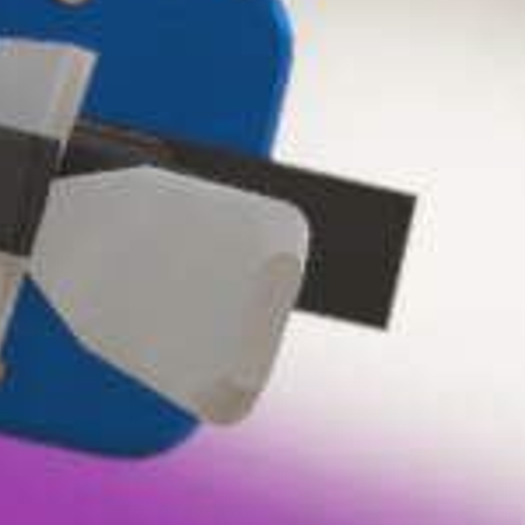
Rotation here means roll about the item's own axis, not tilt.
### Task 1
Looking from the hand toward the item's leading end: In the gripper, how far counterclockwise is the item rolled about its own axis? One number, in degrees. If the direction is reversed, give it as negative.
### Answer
5
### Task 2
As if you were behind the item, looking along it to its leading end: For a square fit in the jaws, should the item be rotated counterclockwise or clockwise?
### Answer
clockwise
